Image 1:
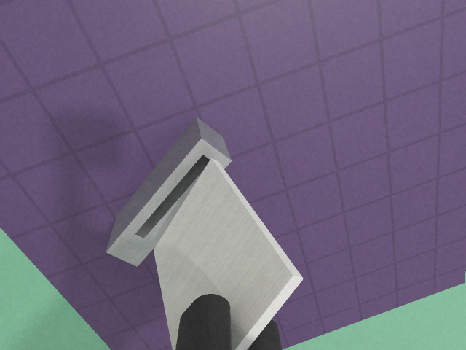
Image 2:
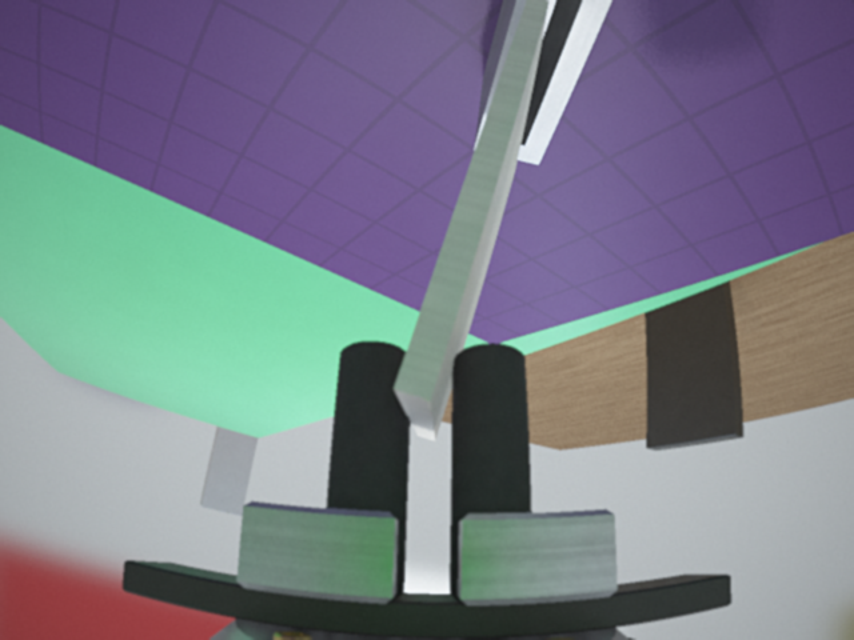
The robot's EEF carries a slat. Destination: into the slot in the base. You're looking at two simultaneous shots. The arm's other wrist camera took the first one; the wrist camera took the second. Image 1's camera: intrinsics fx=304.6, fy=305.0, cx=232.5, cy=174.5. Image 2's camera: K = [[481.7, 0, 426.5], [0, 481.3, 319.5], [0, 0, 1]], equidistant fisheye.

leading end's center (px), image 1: (184, 207)
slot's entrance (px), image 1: (171, 198)
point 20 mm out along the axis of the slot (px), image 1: (171, 218)
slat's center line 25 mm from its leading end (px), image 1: (195, 234)
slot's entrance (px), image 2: (545, 65)
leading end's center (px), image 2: (521, 96)
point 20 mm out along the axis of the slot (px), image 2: (546, 111)
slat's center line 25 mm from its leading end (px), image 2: (500, 166)
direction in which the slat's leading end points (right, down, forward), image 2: [0.30, -0.91, 0.30]
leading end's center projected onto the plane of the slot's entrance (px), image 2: (522, 74)
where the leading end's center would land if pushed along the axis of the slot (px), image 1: (184, 197)
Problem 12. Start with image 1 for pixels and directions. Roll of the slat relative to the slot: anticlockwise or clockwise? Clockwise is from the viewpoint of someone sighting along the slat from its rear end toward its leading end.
anticlockwise
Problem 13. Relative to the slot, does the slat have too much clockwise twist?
No.
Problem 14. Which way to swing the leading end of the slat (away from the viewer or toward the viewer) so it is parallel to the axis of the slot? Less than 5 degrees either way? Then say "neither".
neither
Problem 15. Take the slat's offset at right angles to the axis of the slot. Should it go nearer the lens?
No
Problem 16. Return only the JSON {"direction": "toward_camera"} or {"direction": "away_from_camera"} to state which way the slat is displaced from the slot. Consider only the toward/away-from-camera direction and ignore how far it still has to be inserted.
{"direction": "toward_camera"}
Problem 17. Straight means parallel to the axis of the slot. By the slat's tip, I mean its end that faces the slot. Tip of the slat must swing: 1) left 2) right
2
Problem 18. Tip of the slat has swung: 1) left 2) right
1
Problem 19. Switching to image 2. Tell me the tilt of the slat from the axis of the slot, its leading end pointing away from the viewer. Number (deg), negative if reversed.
-4
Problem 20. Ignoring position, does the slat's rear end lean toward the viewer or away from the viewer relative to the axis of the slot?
away
